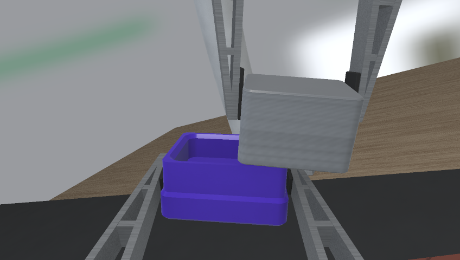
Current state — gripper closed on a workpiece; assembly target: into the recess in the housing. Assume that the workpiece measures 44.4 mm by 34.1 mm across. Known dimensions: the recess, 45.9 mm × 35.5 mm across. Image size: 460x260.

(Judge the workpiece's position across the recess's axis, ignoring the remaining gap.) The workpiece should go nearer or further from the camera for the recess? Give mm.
Further, 7.8 mm.
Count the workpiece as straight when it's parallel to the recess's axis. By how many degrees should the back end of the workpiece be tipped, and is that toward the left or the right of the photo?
2.7°, toward the left.
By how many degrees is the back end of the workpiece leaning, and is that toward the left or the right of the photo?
2.7°, toward the right.
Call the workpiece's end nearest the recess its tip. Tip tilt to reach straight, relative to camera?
4.5° toward the camera.
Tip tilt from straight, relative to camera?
4.5° away from the camera.
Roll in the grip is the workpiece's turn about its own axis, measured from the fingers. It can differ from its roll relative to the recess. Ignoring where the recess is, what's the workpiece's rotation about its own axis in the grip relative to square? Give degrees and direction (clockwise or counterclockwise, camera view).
11.2° clockwise
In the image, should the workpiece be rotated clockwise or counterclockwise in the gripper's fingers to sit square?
counterclockwise
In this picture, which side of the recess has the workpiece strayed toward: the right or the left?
It has strayed toward the right.
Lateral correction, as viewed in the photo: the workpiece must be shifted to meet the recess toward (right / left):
Left
